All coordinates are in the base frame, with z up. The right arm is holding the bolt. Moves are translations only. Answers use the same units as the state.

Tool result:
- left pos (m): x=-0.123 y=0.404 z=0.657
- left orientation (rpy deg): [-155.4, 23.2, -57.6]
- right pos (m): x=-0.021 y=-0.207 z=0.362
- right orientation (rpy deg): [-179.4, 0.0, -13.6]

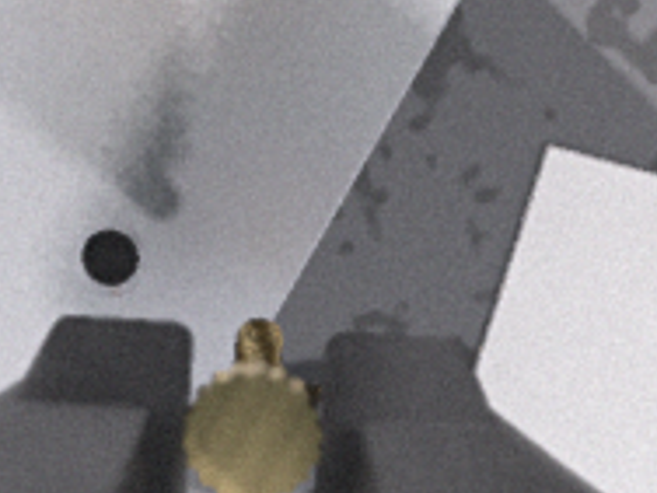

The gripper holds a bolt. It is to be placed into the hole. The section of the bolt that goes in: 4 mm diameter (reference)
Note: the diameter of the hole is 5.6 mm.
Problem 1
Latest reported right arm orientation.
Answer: [-179.4, 0.0, -13.6]
